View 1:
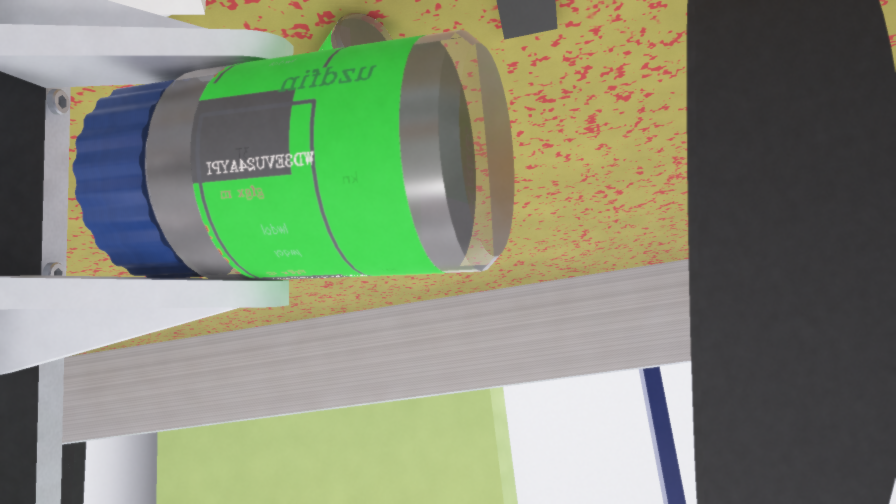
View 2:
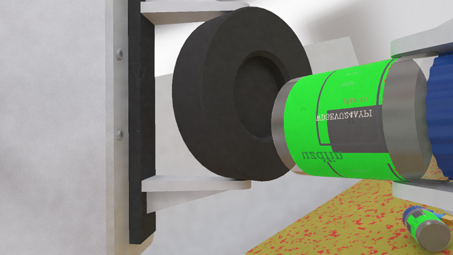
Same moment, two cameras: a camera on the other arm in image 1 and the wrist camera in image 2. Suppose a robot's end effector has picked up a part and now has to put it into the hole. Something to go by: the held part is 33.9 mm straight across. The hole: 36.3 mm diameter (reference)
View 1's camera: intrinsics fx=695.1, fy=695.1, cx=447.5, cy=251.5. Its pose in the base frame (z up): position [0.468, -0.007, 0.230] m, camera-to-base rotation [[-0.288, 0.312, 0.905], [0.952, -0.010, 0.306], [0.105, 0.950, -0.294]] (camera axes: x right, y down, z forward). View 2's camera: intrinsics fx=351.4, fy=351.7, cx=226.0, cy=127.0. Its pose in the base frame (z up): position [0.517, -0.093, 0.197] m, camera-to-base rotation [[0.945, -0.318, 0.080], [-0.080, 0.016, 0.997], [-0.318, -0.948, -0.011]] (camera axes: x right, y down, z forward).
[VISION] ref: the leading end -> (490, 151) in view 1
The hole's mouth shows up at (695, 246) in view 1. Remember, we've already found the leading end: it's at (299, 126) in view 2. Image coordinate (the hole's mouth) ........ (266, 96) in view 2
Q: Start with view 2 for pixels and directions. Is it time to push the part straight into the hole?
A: No. Swing the part's rear end 2 degrees farther from the camera, pivoting on its leading end. Move the part 13 mm up in the image and 15 mm farther from the camera. Then slide it straight in.
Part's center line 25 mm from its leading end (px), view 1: (332, 166)
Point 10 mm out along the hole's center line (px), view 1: (625, 247)
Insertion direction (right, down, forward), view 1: [0.94, -0.02, -0.35]
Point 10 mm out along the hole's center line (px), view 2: (284, 94)
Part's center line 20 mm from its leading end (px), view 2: (351, 122)
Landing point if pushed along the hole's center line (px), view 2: (244, 128)
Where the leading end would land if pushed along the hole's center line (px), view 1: (691, 137)

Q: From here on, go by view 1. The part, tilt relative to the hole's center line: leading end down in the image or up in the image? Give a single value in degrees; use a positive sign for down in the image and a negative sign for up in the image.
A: -1
